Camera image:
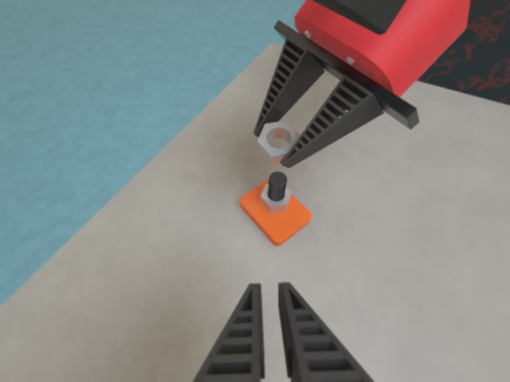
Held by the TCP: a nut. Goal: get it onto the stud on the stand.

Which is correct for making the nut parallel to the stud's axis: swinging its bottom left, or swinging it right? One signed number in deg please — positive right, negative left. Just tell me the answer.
-1.2
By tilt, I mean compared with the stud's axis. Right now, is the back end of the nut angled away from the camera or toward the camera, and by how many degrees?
Toward the camera, 14.5 degrees
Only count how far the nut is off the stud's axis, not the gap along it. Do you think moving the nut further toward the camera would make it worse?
Yes
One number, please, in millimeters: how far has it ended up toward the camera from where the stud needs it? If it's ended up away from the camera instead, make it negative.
+1.6 mm
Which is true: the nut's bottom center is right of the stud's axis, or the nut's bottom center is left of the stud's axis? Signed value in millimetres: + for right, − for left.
-2.9
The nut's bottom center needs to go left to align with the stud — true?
no
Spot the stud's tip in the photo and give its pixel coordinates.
(278, 178)
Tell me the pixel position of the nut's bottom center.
(278, 148)
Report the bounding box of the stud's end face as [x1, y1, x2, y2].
[269, 171, 286, 185]
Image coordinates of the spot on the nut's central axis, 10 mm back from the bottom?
(278, 140)
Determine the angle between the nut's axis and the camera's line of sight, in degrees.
29.7°
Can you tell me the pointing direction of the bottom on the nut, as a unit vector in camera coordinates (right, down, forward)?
[0.05, 0.34, 0.94]
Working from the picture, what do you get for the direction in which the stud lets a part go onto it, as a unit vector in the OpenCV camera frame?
[0.00, 0.56, 0.83]
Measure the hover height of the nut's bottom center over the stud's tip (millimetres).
37.9 mm
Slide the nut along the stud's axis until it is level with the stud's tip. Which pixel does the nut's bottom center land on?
(274, 179)
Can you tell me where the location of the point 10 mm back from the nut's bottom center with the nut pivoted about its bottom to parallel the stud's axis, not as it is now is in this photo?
(279, 137)
